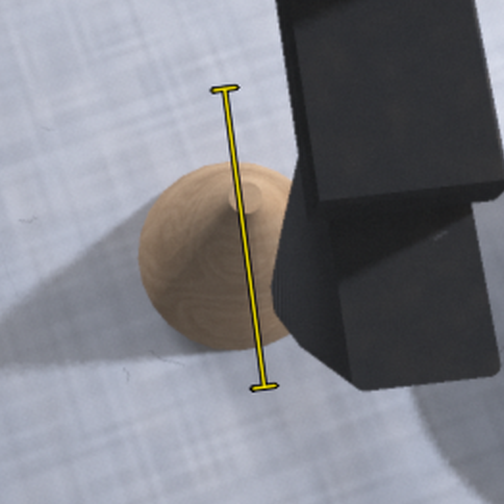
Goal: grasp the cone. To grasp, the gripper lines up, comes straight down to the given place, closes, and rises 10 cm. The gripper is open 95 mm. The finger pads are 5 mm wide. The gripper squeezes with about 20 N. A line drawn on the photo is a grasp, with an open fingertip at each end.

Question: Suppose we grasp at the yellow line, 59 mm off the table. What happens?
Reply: It's held firmly, and lifts cleanly.
